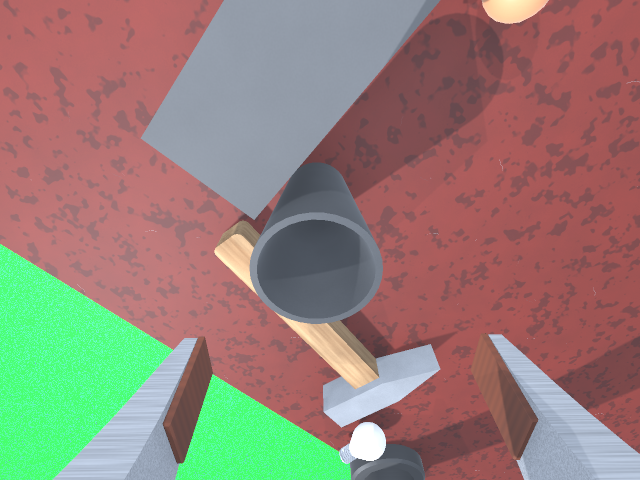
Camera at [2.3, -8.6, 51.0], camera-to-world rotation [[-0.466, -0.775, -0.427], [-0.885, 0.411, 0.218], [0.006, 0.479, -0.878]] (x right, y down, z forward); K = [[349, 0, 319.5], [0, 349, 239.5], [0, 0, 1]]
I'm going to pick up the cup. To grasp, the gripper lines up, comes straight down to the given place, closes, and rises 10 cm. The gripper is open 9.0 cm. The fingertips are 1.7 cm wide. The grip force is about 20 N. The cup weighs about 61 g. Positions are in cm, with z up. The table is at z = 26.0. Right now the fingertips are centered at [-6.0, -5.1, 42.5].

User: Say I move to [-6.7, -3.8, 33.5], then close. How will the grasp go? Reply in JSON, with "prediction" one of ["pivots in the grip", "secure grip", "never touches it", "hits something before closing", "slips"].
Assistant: {"prediction": "secure grip"}

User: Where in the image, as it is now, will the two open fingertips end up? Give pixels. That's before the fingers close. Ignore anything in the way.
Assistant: [240, 250] and [395, 248]

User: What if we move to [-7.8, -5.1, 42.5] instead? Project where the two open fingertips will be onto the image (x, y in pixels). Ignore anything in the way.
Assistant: [238, 385] and [488, 382]

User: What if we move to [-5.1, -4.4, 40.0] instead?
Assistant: [198, 295] and [427, 292]

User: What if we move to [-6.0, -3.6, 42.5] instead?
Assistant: [175, 368] and [434, 365]

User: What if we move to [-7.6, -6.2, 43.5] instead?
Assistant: [256, 395] and [532, 392]

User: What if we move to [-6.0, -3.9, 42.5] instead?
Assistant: [181, 366] and [441, 363]

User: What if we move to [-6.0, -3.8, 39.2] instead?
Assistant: [206, 305] and [416, 303]
